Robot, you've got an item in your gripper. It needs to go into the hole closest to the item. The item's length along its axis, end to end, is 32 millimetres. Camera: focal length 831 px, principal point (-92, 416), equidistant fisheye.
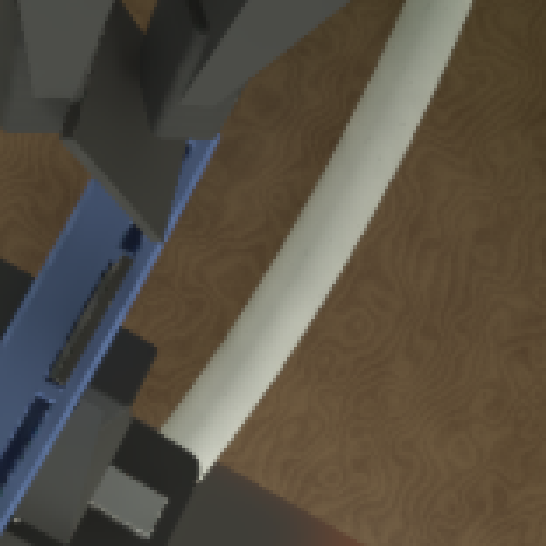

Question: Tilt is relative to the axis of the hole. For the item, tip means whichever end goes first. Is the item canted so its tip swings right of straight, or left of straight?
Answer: Right
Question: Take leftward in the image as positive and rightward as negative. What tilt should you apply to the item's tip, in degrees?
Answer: 29°
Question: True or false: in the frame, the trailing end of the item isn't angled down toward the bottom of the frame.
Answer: True
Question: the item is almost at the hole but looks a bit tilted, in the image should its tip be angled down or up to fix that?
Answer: its tip should be angled up.
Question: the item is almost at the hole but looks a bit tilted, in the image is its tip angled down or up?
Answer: its tip is angled down.
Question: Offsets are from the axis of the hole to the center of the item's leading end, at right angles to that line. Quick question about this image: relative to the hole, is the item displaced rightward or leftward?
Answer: It's displaced leftward.
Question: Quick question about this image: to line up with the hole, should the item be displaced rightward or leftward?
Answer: It should be displaced rightward.
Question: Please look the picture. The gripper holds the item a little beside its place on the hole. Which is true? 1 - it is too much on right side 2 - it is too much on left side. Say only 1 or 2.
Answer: 2
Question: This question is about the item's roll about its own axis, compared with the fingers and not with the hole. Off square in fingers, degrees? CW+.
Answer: +24°
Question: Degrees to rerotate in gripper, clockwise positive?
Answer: -24°
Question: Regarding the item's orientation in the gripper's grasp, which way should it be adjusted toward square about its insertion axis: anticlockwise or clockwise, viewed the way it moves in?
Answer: Anticlockwise
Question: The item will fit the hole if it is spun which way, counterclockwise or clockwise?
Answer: clockwise
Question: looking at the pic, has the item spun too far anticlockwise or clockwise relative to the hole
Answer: anticlockwise
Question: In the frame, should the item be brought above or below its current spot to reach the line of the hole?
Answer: Above
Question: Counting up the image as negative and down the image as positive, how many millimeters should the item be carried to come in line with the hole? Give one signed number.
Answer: -2.3 mm
